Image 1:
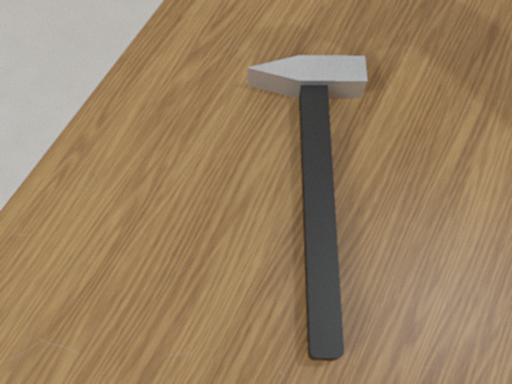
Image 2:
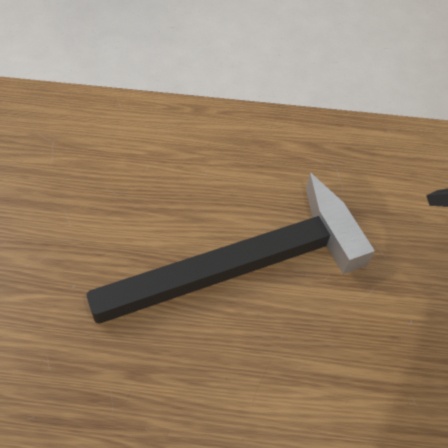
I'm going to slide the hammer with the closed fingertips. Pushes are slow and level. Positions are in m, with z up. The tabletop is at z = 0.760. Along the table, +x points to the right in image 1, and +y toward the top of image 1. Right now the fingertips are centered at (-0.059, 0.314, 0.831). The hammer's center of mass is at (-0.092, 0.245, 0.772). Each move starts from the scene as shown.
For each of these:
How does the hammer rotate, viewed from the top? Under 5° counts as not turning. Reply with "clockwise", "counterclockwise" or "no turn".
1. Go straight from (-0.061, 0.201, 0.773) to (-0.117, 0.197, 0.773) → clockwise
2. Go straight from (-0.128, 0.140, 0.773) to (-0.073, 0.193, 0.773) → counterclockwise
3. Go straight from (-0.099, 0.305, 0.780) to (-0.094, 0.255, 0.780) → no turn
